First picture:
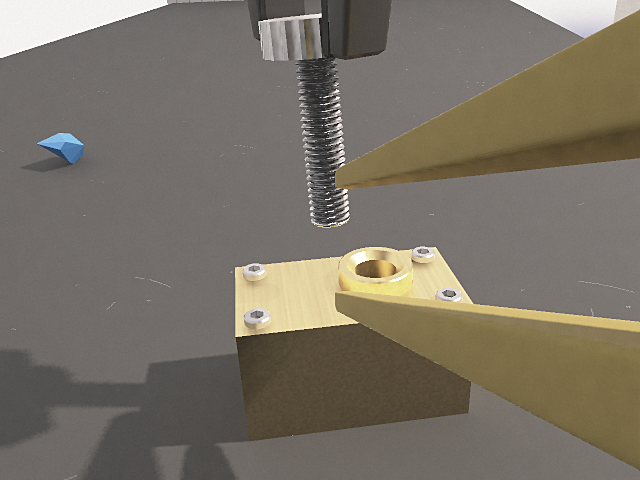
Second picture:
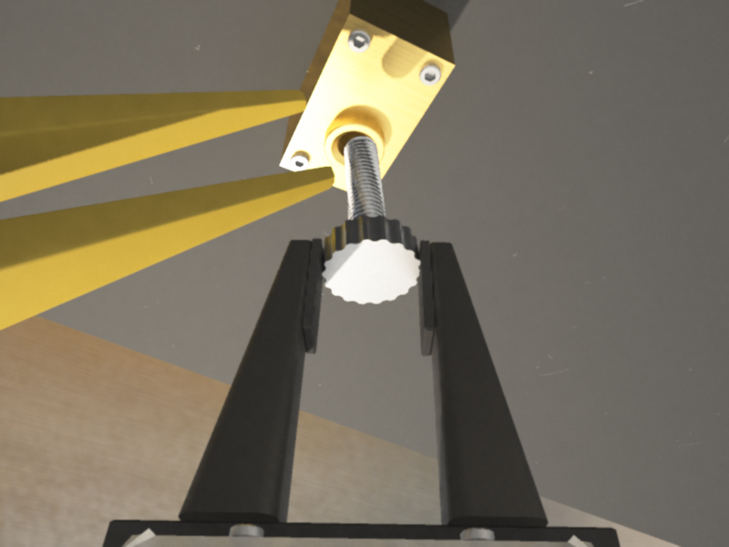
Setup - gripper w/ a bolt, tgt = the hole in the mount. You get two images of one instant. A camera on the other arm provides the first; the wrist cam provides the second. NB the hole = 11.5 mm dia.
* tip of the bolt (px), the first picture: x=330, y=220
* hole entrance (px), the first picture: x=375, y=263
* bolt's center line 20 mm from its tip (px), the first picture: x=323, y=142
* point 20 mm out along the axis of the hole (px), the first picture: x=375, y=194
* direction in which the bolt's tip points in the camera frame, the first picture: [0.09, 0.92, 0.38]
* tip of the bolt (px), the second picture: x=361, y=148
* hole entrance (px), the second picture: x=354, y=149
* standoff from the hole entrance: 15 mm
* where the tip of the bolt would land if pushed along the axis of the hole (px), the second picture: x=362, y=119
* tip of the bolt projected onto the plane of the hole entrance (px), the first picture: x=332, y=272
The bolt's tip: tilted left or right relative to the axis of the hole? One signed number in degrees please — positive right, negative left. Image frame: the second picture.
-5
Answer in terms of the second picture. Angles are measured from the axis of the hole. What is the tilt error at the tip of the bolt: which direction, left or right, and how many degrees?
Left, 5°
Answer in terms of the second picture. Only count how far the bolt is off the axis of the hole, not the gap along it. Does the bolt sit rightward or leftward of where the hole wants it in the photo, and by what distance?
Rightward, 2 mm
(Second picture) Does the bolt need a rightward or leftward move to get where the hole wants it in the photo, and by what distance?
Leftward, 2 mm
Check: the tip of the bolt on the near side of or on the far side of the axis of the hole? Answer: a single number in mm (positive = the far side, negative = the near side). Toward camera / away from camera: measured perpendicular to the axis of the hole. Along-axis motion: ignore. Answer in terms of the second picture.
-12
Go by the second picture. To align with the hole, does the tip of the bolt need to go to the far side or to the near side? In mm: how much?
far side, 12 mm
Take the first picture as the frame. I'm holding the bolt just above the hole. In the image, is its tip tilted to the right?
Yes
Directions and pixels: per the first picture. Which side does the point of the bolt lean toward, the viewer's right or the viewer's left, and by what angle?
The viewer's right, 3°
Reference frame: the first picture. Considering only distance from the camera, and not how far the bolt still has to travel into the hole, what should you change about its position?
Move it farther from the camera
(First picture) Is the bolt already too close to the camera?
Yes
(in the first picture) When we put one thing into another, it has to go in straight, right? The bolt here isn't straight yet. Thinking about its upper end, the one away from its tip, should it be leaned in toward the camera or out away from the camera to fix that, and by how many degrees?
In toward the camera, 4 degrees.
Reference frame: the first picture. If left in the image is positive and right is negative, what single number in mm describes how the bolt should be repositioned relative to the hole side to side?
-11 mm
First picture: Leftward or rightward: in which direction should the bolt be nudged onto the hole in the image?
Rightward
